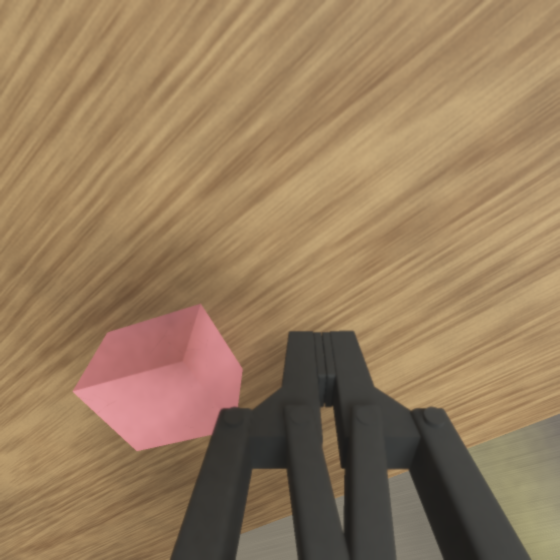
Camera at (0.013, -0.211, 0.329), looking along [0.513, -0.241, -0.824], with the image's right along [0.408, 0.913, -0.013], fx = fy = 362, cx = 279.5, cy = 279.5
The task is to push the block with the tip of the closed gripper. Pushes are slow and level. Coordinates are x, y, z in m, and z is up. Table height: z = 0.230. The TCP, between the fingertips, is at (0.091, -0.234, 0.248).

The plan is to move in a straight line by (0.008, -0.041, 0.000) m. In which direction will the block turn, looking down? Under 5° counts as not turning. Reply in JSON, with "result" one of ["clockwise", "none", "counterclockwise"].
{"result": "clockwise"}

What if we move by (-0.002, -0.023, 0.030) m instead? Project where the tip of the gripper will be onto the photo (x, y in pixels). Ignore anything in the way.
(242, 453)

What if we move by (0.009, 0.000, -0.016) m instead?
(325, 331)
